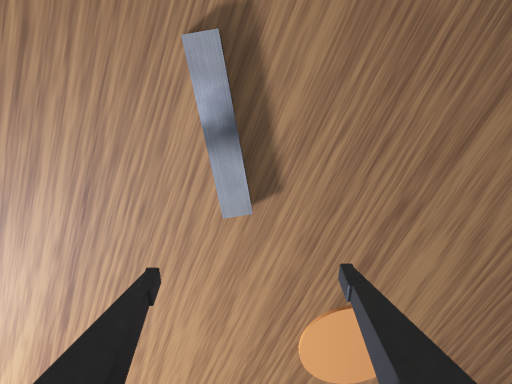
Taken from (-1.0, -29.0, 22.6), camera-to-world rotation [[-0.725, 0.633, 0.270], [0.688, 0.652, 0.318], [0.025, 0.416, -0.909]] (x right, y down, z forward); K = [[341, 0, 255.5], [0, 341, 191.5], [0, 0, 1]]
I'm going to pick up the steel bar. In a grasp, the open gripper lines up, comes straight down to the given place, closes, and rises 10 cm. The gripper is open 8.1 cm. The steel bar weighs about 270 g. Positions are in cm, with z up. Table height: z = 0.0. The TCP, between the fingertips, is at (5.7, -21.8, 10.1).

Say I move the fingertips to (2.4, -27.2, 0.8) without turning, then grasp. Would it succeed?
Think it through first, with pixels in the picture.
Open fingertips: (162, 99) and (292, 98)
Their height above the table: 0.8 cm
Way in: clear.
The fingers overlap it by 0.6 cm from their tips.
Width at the pads: 2.1 cm
Once gripped, the pads press on it head-on.
Weight: about 270 g
Center of mass: (221, 131), 2.1 cm horizontally from the middle of where it's gripped
The pads can hold that.
Answer: Yes

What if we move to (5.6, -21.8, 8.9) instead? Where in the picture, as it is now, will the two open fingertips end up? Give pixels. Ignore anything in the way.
(167, 259) and (333, 255)

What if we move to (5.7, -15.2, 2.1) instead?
(256, 257) and (367, 255)

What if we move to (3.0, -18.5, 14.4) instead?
(257, 365) and (487, 359)

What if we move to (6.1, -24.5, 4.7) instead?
(141, 192) and (281, 190)

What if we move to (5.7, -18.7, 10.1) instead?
(211, 312) and (378, 308)

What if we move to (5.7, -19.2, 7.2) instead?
(210, 268) and (355, 265)

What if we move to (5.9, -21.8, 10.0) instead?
(157, 275) and (334, 271)
